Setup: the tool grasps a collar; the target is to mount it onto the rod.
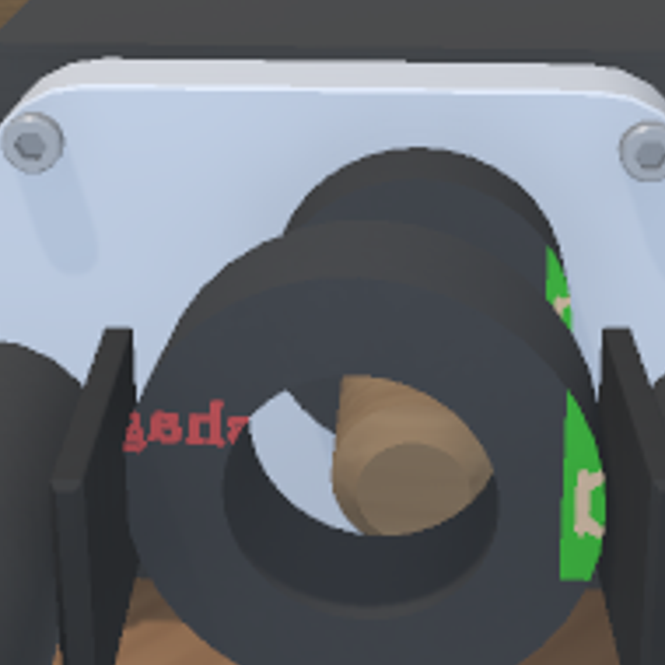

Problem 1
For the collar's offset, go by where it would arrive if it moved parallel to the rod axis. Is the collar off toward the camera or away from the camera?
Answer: toward the camera
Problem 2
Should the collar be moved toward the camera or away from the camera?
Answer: away from the camera
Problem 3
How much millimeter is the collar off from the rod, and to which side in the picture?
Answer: 3 mm to the left
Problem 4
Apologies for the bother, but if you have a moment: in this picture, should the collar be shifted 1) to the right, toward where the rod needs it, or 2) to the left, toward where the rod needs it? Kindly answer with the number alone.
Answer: 1
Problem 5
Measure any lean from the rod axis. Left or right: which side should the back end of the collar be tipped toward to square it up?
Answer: Right
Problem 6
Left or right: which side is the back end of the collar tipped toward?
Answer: Left
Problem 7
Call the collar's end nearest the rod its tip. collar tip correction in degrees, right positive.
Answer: -4
